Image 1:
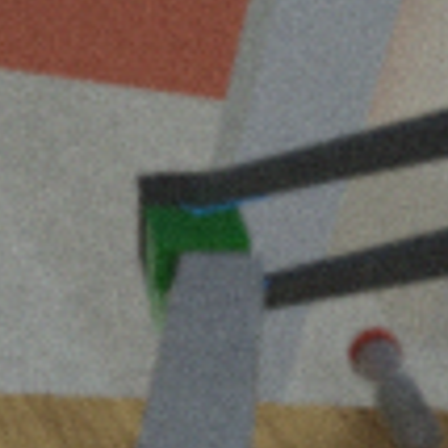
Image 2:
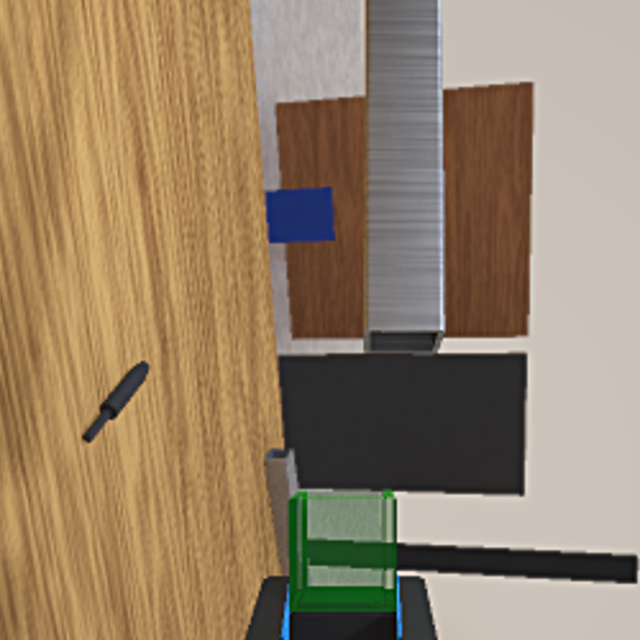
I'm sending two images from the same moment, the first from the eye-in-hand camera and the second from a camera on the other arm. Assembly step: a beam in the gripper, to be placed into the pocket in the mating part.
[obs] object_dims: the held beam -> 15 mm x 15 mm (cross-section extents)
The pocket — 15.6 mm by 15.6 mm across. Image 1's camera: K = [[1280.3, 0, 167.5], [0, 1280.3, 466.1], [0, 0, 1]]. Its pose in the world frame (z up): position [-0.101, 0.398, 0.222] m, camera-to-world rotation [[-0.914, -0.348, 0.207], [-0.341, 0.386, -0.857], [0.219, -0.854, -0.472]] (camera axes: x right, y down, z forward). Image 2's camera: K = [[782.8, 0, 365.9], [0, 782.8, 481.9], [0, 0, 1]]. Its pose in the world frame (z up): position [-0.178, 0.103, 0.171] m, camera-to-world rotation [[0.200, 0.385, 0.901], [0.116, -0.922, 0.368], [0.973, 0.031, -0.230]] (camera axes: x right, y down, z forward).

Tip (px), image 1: (221, 292)
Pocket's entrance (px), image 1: (203, 287)
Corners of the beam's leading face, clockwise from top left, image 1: (179, 253), (264, 254), (262, 331), (180, 330)
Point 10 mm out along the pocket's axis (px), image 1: (209, 307)
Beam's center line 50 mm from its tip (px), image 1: (201, 427)
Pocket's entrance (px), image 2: (344, 493)
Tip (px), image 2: (402, 342)
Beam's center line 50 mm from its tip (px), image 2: (402, 102)
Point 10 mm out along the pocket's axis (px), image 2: (343, 442)
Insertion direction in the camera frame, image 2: [0.00, 1.00, 0.07]
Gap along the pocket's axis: 29.3 mm
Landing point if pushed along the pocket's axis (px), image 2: (402, 493)
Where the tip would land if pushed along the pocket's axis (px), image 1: (201, 234)

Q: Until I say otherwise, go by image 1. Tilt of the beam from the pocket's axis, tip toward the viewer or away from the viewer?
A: Away

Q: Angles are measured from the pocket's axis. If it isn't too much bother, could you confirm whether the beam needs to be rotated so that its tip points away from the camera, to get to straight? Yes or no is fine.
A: No

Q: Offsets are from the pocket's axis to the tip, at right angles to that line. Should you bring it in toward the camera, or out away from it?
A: Out away from it
